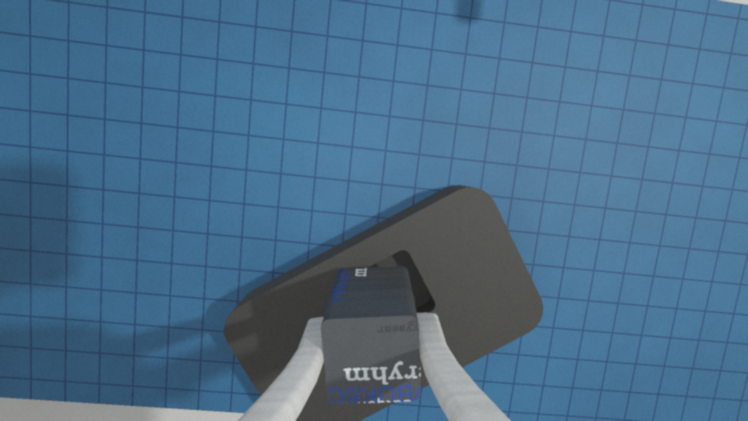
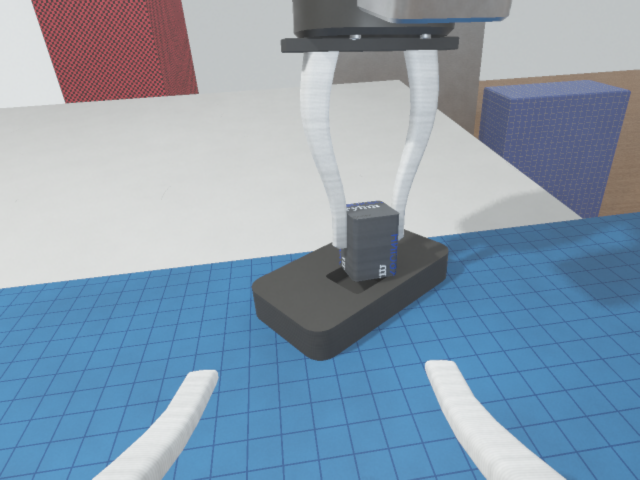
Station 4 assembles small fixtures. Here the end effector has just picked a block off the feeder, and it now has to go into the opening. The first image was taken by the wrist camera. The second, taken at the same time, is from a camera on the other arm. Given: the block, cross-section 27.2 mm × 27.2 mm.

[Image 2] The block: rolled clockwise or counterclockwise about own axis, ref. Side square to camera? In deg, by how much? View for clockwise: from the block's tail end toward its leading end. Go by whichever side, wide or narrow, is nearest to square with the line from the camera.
Counterclockwise, 23°

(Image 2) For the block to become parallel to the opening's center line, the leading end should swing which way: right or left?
Right

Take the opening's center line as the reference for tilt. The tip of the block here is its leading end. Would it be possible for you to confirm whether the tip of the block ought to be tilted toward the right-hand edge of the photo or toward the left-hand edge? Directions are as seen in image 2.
It ought to be tilted toward the right-hand edge.

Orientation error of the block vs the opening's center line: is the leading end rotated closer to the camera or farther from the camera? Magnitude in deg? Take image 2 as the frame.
Closer, 6°

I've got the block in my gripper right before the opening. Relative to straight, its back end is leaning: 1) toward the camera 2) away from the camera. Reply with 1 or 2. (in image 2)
2

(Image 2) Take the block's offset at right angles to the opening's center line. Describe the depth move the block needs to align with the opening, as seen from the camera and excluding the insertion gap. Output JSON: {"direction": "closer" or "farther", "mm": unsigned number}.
{"direction": "closer", "mm": 3.3}

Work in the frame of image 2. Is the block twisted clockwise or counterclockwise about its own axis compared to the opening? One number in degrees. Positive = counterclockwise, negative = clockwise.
-25
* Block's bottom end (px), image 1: x=373, y=300
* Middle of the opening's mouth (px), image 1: x=390, y=294
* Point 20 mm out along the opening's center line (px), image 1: x=396, y=315
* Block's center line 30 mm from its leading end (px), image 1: x=372, y=346
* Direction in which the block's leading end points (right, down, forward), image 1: [0.02, -0.22, 0.98]
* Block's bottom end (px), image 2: x=367, y=268
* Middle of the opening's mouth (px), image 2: x=357, y=275
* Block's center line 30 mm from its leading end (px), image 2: x=368, y=221
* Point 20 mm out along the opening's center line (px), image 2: x=356, y=246
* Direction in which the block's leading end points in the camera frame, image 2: [0.02, 0.93, 0.37]
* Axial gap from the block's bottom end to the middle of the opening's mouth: 2.7 mm
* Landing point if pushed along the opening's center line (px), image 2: x=367, y=272
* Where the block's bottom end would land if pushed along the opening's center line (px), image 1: x=373, y=298

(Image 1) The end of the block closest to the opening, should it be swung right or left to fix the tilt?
It should be swung left.

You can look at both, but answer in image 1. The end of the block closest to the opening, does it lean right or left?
It leans right.
